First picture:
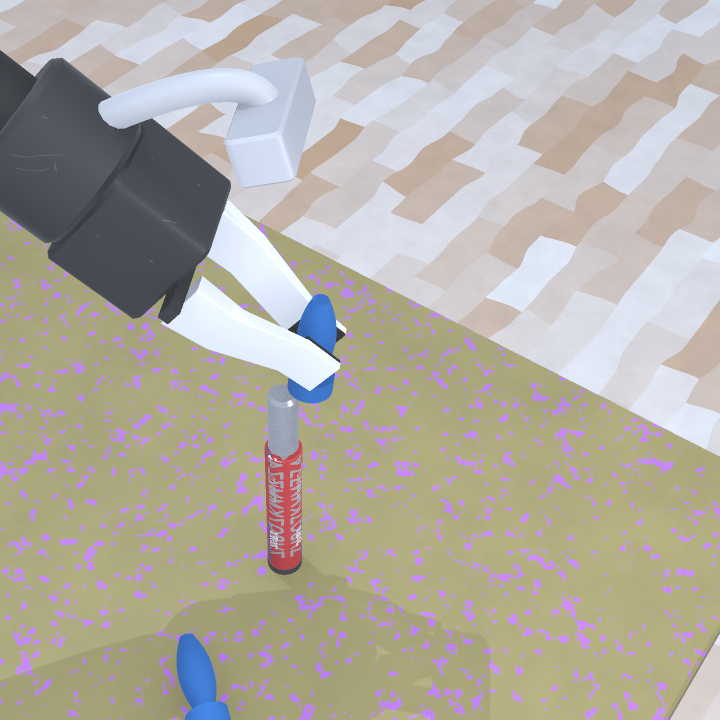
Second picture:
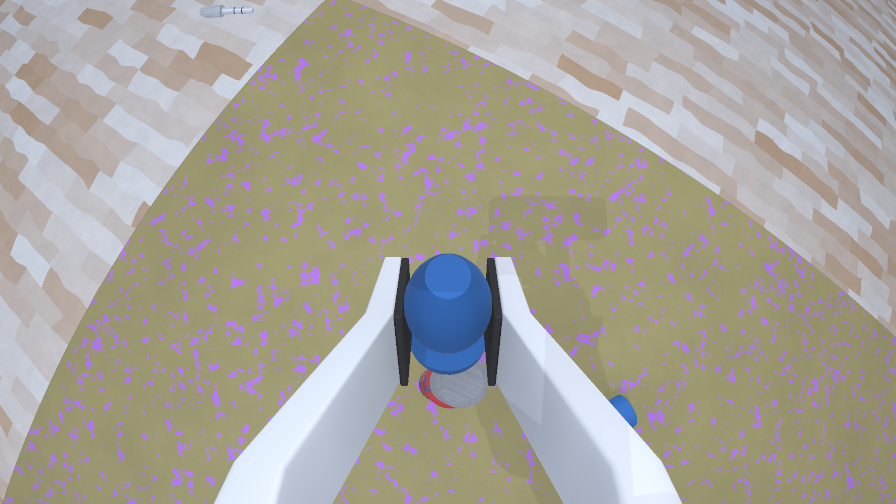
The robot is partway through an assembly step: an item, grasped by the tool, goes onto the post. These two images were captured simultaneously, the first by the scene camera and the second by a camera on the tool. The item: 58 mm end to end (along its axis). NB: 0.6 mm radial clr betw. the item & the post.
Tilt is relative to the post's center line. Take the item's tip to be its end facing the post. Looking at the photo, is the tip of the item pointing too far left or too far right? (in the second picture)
It's pointing too far right.
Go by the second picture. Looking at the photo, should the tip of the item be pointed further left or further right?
It should be pointed further left.
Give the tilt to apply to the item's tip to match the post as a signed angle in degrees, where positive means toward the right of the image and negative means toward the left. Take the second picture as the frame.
-4°
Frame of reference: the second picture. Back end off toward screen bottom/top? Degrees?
Toward screen top, 4°
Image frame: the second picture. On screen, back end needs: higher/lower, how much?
Lower, 4°
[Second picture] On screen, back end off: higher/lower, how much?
Higher, 4°
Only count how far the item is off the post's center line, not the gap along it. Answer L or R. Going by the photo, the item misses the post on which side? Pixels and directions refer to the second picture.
L
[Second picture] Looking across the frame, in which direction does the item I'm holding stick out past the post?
To the left.
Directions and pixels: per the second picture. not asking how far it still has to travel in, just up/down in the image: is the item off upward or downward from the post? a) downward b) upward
b
